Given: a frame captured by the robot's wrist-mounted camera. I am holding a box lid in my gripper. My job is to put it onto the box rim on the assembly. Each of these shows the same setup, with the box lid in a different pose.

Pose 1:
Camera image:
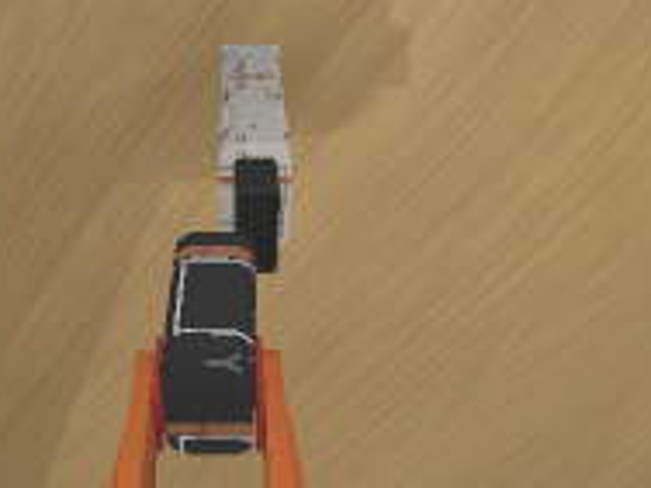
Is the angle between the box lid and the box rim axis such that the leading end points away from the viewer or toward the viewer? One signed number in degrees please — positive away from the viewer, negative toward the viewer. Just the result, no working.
-4
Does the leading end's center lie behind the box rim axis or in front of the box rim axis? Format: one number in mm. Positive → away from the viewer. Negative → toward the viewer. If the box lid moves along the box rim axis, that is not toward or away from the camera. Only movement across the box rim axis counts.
7
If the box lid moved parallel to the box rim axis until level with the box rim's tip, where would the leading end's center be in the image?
(217, 257)

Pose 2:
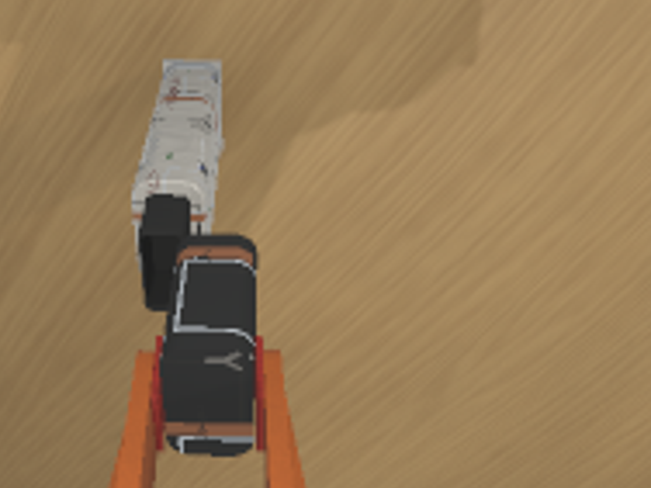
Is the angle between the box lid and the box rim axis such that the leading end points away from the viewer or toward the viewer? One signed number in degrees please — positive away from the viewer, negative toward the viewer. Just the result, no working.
0
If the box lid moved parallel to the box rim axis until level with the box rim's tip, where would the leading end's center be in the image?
(219, 278)

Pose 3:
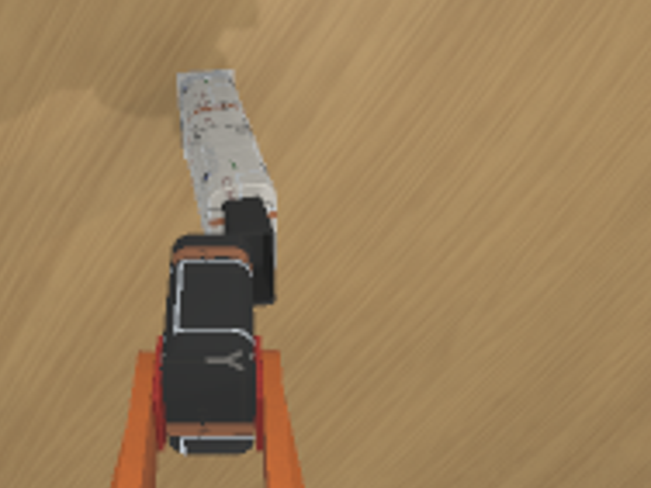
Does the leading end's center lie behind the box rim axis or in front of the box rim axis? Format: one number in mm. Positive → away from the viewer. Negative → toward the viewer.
-7
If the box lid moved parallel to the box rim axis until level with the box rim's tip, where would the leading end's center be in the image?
(205, 256)

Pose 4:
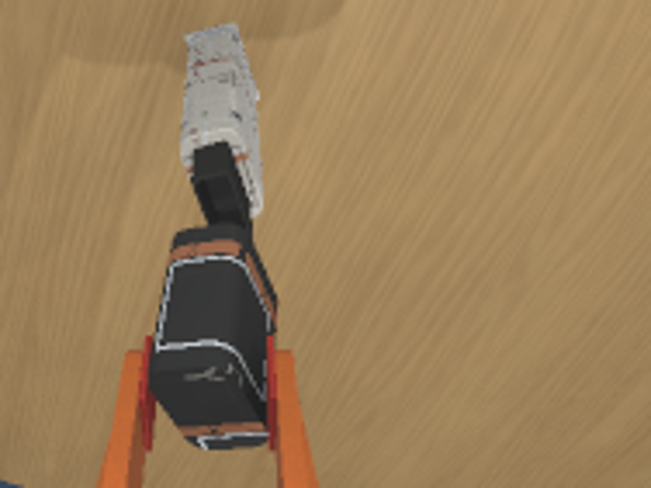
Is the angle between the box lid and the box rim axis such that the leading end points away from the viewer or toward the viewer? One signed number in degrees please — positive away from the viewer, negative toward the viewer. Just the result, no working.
-10
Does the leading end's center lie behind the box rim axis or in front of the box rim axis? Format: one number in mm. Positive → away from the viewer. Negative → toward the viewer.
-7
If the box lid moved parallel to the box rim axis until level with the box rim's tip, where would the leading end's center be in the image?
(226, 188)
